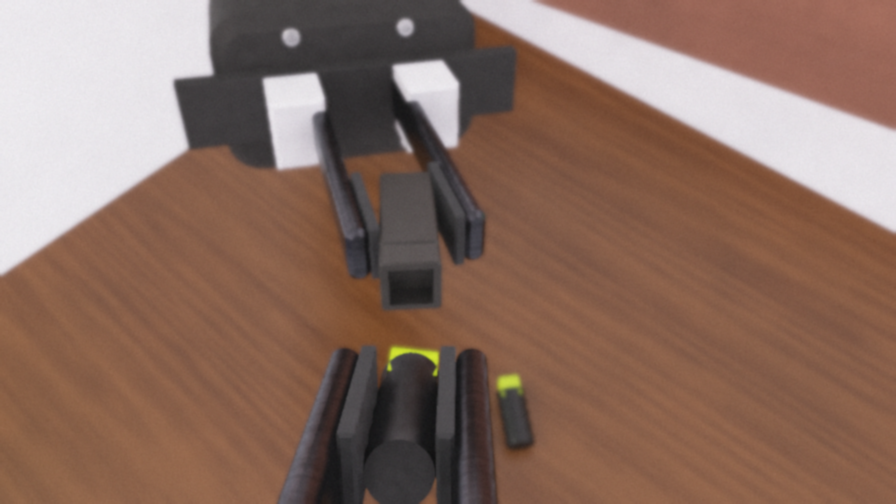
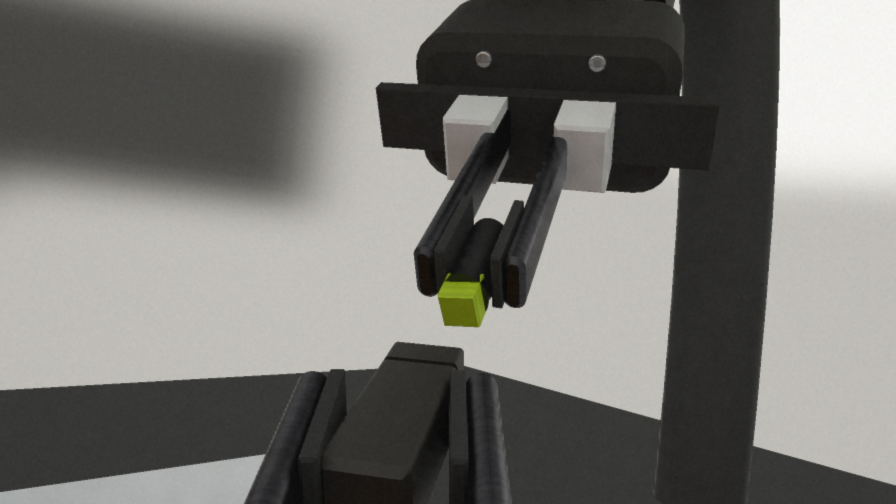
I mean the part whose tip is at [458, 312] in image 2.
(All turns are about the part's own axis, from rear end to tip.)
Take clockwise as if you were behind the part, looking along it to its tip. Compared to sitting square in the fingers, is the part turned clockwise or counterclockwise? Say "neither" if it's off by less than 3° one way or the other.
Clockwise
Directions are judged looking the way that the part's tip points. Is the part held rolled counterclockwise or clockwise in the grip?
Clockwise
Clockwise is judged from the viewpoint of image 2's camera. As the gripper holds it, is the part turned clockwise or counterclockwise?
Counterclockwise
